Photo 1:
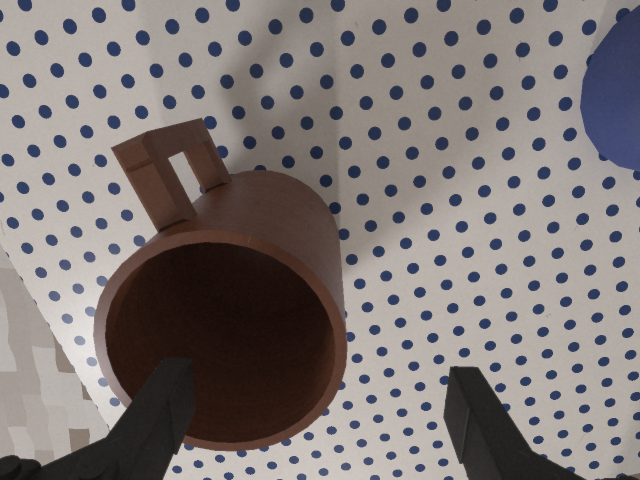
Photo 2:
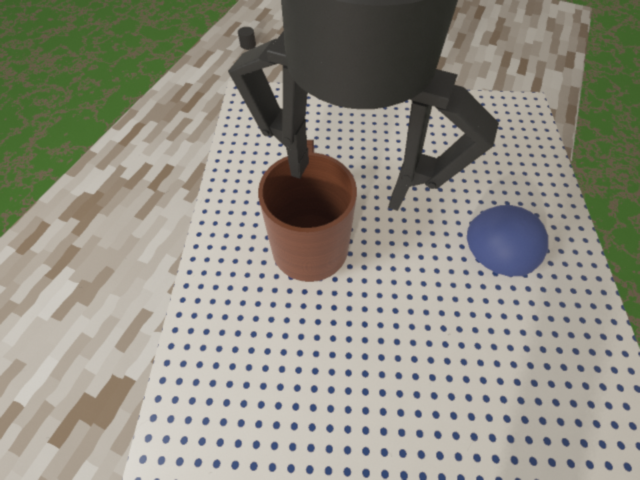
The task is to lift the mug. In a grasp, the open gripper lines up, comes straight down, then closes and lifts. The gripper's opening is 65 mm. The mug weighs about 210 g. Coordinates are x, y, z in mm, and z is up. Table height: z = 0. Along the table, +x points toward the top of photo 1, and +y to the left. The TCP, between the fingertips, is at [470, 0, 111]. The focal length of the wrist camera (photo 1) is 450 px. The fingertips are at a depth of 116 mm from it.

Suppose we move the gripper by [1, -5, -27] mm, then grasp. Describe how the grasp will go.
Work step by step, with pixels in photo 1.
Open fingertips: [234, 327] and [442, 334]
Their height above the table: 84 mm
Way in: clear.
The fingers overlap it by 8 mm from their tips.
Width at the pads: 4 mm
Once gripped, the pads press on it about 10° from head-on.
Weight: about 210 g
Center of mass: [243, 266], 38 mm horizontally from the middle of where it's gripped
The pads can hold that.
Answer: It's held firmly, and lifts cleanly.

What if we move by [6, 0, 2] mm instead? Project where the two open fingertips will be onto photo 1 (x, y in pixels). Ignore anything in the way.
[189, 366] and [450, 374]
